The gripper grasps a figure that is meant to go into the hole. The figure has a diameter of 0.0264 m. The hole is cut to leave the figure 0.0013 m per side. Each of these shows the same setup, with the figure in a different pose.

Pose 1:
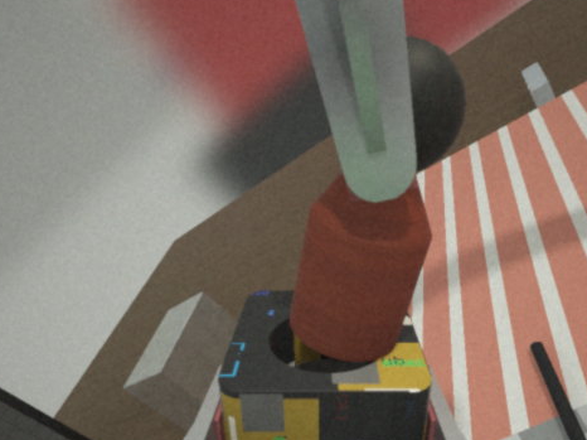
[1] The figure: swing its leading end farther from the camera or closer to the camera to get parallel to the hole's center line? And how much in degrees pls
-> closer, 4 deg
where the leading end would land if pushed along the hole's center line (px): [342, 338]

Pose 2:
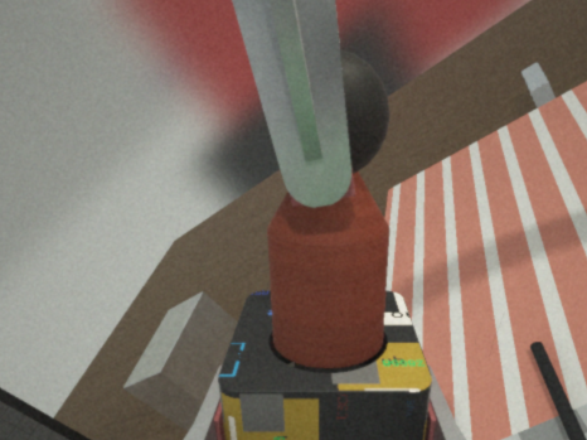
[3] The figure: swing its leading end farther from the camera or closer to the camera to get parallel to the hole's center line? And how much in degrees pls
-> farther, 1 deg
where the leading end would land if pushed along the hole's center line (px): [328, 340]

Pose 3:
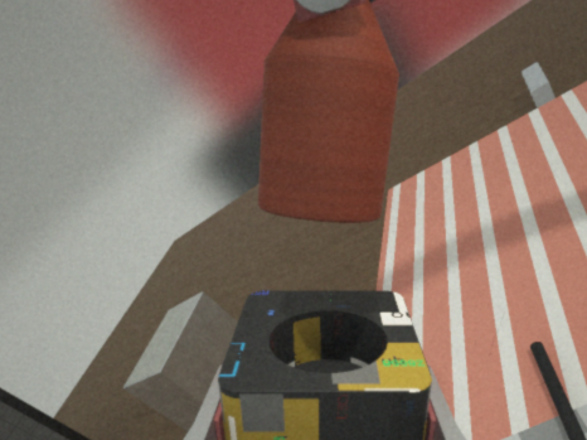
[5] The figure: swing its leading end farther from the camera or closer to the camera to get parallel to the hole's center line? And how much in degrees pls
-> farther, 7 deg
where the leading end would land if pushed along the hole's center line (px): [320, 336]

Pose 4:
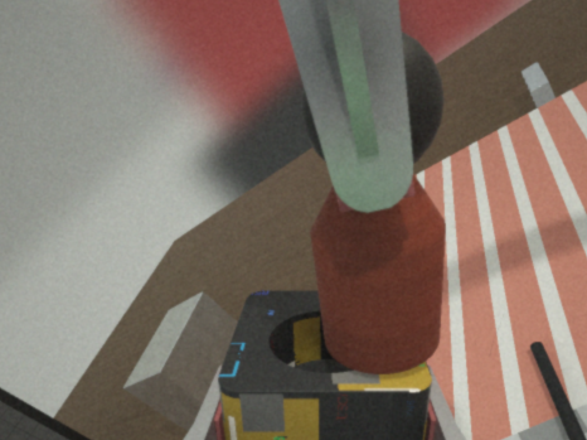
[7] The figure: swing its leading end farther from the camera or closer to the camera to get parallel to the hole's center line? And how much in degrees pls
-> closer, 9 deg
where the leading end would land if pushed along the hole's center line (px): [380, 348]

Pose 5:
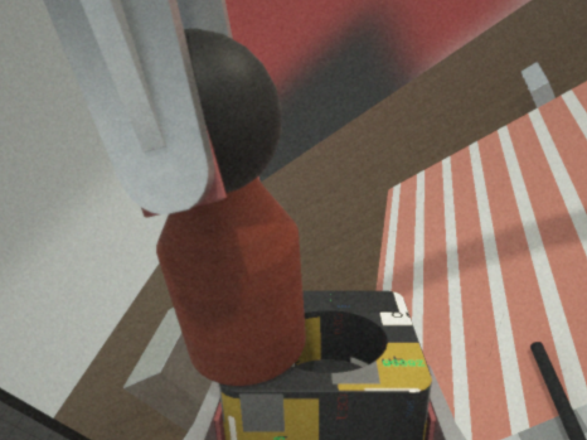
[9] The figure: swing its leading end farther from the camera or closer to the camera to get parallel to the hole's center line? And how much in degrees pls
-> closer, 14 deg
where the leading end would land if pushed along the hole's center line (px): [249, 353]

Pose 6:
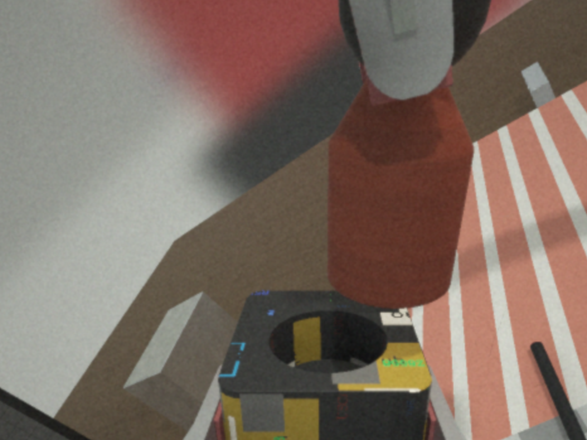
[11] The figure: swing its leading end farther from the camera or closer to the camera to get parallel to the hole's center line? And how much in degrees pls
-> closer, 6 deg
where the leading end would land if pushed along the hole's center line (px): [383, 349]

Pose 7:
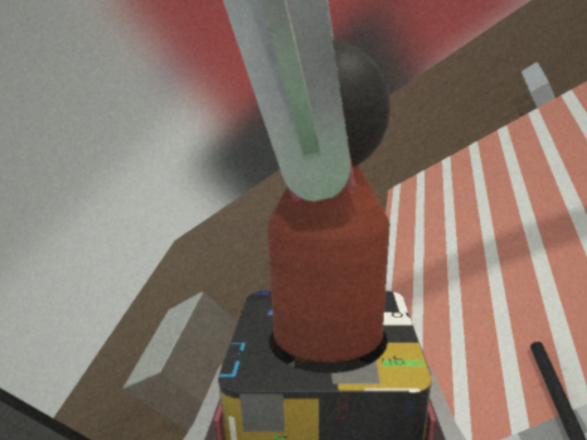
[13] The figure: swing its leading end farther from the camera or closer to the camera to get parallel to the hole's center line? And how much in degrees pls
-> 0 deg
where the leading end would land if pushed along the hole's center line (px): [328, 338]

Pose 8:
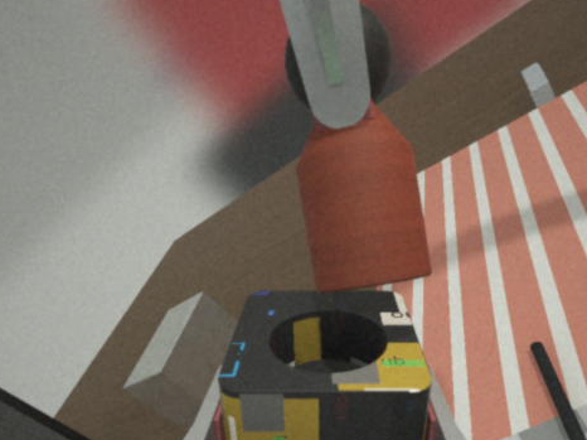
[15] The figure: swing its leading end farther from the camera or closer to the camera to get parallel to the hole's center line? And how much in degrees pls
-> farther, 22 deg
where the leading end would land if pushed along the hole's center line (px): [370, 340]
